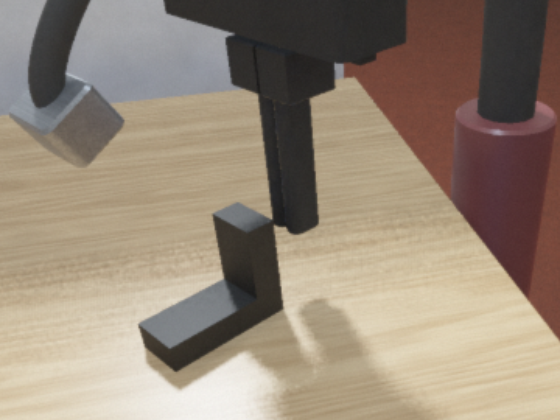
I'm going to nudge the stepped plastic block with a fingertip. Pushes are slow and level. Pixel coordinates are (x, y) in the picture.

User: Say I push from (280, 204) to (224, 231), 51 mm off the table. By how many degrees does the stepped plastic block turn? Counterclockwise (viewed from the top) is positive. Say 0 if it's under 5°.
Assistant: 7

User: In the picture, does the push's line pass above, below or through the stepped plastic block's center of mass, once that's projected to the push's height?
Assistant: Above it

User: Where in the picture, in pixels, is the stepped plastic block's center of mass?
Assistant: (226, 291)
